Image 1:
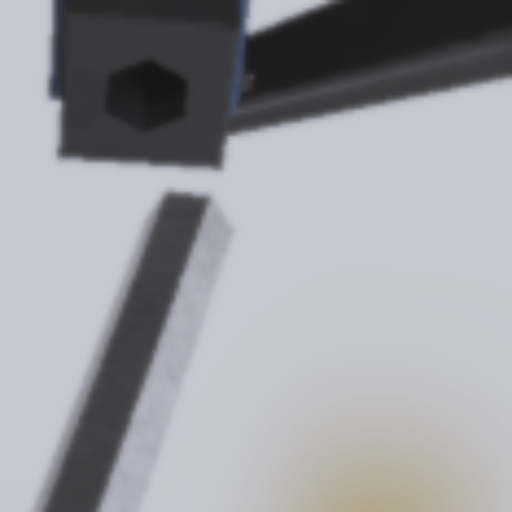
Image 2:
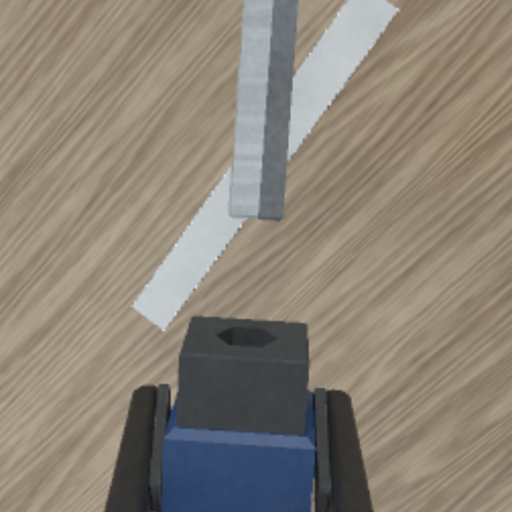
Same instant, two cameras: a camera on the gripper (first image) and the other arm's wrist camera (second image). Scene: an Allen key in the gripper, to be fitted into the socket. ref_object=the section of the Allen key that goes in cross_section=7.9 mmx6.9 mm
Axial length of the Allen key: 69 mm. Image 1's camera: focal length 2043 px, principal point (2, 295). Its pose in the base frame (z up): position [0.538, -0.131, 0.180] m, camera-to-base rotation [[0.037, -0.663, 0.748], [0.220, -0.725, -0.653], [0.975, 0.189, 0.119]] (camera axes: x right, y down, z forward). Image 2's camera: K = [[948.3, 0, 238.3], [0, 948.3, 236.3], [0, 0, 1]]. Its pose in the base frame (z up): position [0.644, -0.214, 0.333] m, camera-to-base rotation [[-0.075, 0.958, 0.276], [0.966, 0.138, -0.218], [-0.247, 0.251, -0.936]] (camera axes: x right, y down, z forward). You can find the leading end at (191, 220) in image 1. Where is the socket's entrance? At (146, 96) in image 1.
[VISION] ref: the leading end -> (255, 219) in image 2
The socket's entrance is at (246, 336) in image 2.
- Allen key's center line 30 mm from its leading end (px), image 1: (103, 461)
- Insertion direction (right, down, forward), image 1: [0.07, -0.68, 0.73]
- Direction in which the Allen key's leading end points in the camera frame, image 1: [0.29, -0.64, 0.71]
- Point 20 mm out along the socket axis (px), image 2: (254, 196)
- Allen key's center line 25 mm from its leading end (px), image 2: (268, 27)
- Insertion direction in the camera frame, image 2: [-0.05, 0.97, 0.24]
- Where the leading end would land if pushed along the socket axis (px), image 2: (248, 347)
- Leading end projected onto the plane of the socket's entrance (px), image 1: (192, 96)

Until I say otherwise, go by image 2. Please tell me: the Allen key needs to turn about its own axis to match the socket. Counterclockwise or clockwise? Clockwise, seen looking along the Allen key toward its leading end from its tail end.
Counterclockwise

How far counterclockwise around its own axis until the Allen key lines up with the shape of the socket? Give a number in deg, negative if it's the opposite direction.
23

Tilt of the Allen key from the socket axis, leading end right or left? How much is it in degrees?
Left, 1°

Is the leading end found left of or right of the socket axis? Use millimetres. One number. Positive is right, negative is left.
0.2

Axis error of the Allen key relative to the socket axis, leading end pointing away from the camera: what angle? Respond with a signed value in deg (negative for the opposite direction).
-13

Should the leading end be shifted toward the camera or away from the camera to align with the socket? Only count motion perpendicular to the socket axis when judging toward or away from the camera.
Away

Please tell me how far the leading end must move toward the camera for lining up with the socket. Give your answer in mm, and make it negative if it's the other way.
-4.3
